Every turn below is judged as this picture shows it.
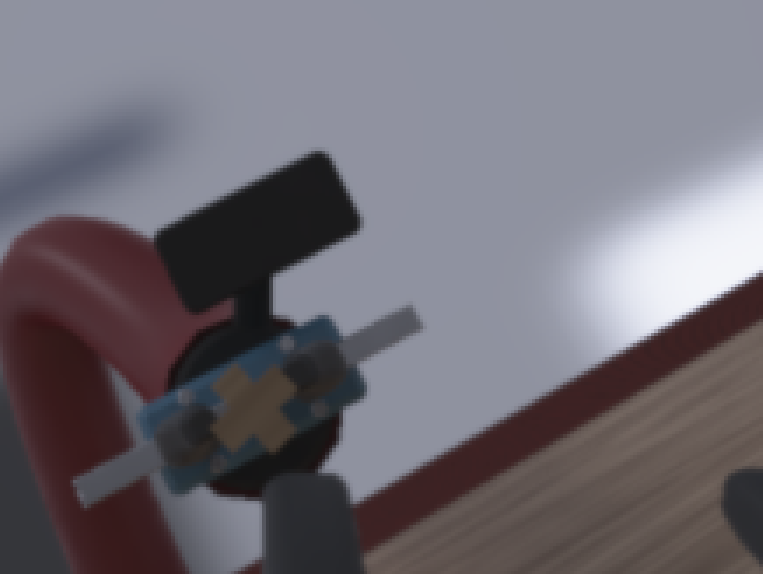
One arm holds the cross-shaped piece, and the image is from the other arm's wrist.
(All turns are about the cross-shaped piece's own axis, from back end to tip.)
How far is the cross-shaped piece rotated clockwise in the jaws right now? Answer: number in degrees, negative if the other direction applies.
-16
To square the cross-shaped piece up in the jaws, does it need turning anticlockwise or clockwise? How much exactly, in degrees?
Clockwise, 16°
